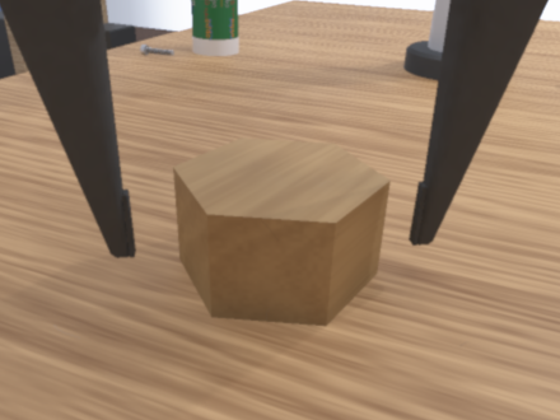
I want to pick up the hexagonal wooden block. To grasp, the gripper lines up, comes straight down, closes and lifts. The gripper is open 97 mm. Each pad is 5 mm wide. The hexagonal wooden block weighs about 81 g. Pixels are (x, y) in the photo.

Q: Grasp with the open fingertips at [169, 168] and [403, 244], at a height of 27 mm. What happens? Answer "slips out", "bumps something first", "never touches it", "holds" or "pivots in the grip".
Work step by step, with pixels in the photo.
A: Way in: clear.
The fingers overlap it by 11 mm from their tips.
Width at the pads: 63 mm
Once gripped, the pads press on it head-on.
Weight: about 81 g
Center of mass: [278, 222], 3 mm horizontally from the middle of where it's gripped
The pads can hold that.
Answer: holds
